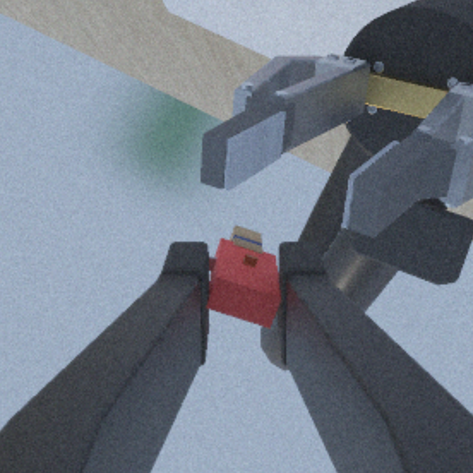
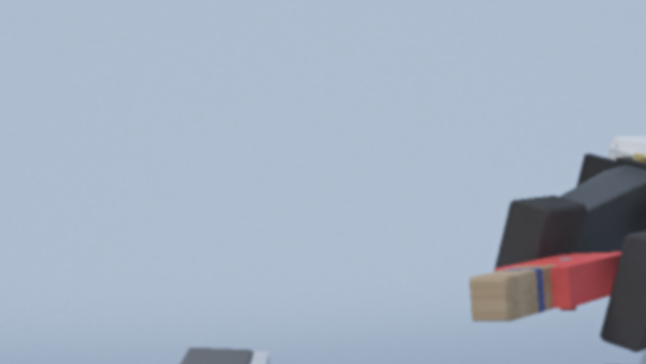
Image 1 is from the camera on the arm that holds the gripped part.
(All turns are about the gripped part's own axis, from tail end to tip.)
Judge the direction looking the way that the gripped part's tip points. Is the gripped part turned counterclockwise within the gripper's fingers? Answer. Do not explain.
No
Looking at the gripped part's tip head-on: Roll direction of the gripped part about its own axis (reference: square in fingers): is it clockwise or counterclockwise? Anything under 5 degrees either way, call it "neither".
Counterclockwise
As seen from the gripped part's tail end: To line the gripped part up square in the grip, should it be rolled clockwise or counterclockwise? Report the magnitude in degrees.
19 degrees counterclockwise
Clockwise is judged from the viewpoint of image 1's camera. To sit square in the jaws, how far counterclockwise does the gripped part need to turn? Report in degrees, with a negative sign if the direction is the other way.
19
